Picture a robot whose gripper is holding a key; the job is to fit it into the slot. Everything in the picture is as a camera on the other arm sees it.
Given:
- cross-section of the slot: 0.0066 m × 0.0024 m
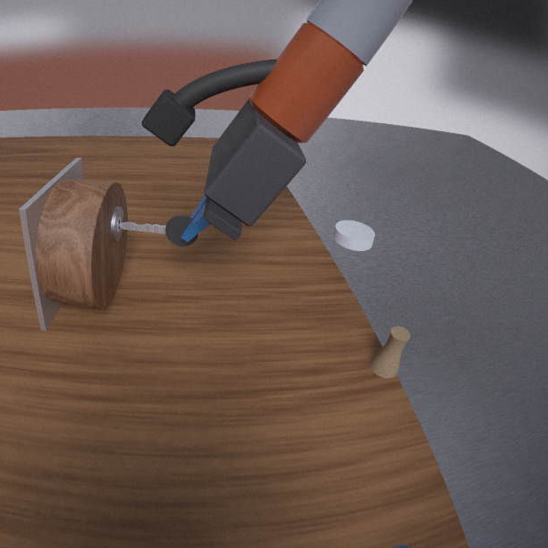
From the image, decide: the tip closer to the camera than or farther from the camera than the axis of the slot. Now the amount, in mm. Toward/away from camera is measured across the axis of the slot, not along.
Unclear from this view: somewhere between 5.0 mm closer and 7.0 mm farther. A closer look or another angle would help.
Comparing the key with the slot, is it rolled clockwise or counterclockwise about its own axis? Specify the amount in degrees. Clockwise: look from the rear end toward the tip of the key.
Hard to tell from this view: somewhere between 25° clockwise and 29° counterclockwise. A closer look or another angle would help.
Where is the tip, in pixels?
[119, 224]
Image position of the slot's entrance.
[119, 224]
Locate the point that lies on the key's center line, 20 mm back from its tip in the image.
[147, 227]
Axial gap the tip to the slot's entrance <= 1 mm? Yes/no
yes
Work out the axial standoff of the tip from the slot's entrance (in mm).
0.2
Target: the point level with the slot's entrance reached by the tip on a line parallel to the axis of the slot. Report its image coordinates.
[119, 224]
